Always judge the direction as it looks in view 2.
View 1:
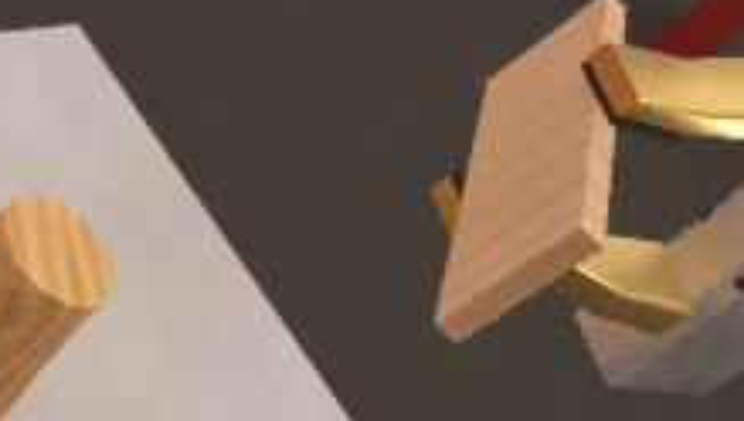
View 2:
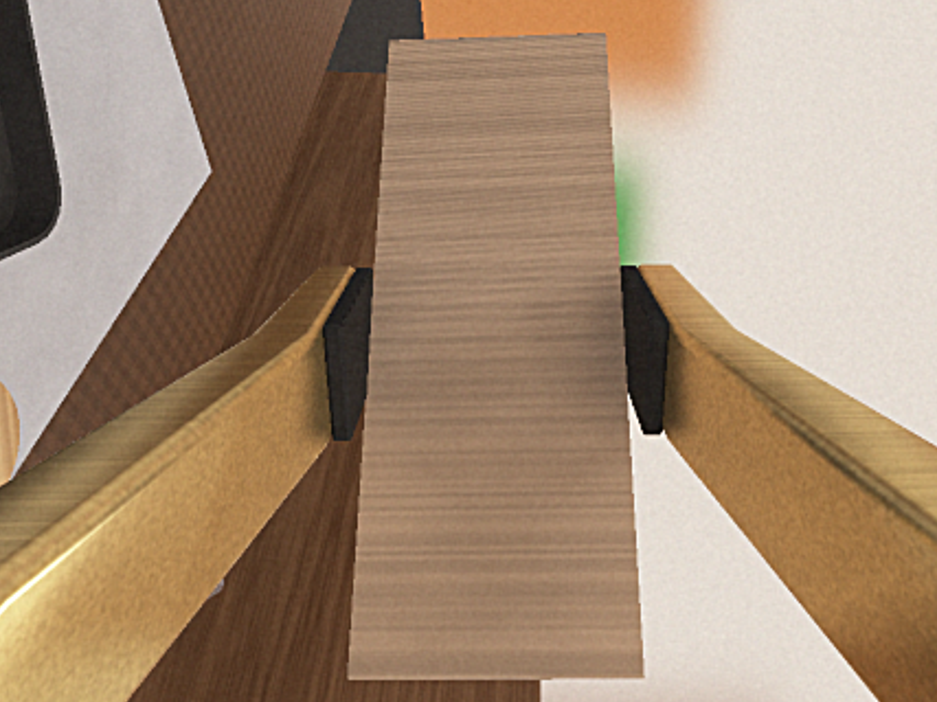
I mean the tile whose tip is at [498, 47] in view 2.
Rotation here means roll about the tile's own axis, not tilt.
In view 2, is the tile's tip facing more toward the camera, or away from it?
Away

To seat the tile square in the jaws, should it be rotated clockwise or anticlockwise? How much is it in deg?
4 deg clockwise

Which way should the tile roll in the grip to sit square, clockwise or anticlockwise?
Clockwise
